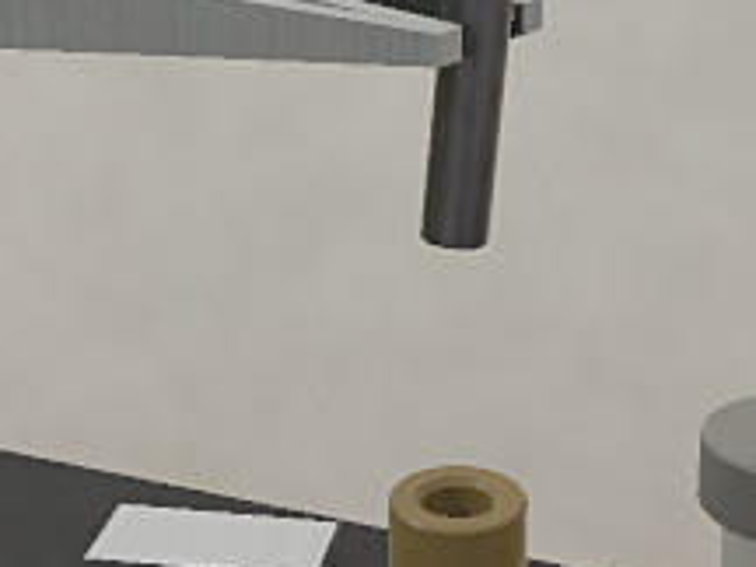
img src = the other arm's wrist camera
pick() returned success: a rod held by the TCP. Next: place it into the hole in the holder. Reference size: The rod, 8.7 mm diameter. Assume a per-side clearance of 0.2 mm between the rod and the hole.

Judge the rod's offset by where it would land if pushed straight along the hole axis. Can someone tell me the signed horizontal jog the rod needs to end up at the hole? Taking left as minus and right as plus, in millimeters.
+0.7 mm
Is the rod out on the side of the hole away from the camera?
Yes
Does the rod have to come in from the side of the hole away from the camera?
Yes
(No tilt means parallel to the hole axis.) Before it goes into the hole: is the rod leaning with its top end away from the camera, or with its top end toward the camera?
away
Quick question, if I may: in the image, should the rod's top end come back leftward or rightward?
It should come back 5.2° leftward.
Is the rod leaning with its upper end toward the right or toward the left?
Its upper end is leaning toward the right.
